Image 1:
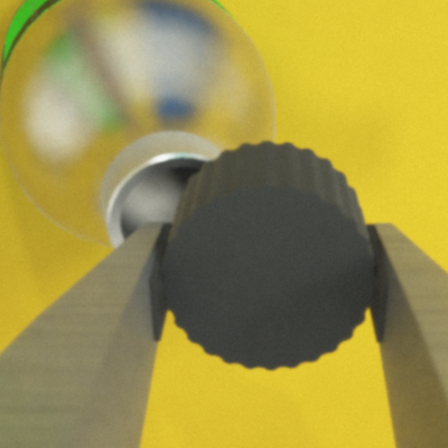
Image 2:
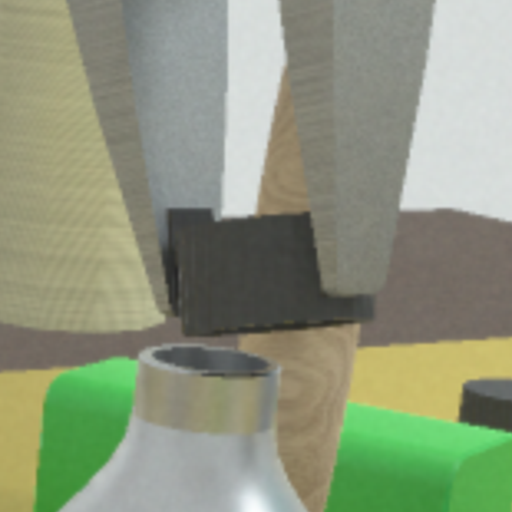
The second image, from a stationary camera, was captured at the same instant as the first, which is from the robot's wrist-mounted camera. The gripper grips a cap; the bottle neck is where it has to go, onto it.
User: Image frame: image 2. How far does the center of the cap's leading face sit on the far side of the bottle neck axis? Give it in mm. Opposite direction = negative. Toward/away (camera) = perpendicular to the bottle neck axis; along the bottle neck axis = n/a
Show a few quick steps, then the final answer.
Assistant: Image 2: leading end at (278, 327), bottle neck at (210, 359)
Image 1: leading end at (269, 230), bottle neck at (179, 219)
Let g be the gap along the axis, d the offset away from image 2's camera, and s the offset to the right in image 2
s ≈ 10.4 mm
In image 2 it looks 6.1 mm out along the axis: 0.98 g + 0.19 d = 6.1
In image 1 it looks 6.6 mm out along the axis: 0.5 g - 0.77 d - 0.39 s = 6.6
Solving: g = 7.9 mm, d = -8.7 mm
Final answer: -8.7

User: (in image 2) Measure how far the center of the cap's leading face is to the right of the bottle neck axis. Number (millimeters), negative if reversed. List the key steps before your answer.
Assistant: Leading end at (278, 327), bottle neck at (210, 359)
Gap along the axis ≈ 7.9 mm
Pushed straight on, it lands at (272, 375)
Its miss has a component of 63.6 px right
Scale that way ≈ 6.1 px/mm
Offset = 63.6 / 6.1 = 10.4 mm
Final answer: +10.4

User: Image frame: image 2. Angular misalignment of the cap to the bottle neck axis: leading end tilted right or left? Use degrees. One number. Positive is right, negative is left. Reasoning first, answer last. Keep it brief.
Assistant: Leading end at (278, 327)
10 mm back along its center line: (274, 266)
If it were straight, that would be at (285, 267)
The difference has a component of 10.8 px left
At about 6.25 px/mm, that's 10.8 / 6.25 = 1.7 mm
Its tail end leans asin(1.7 / 10) = 10° that way, so its leading end points right
Final answer: +10

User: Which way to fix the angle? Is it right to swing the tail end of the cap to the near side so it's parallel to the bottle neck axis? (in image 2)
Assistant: Yes
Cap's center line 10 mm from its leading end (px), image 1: (268, 259)
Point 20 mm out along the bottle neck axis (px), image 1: (203, 284)
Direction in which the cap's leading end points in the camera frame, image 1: [0.00, -0.47, 0.88]
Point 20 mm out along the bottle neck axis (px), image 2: (223, 241)
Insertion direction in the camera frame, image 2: [-0.05, 0.95, 0.30]
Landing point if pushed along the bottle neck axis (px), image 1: (256, 208)
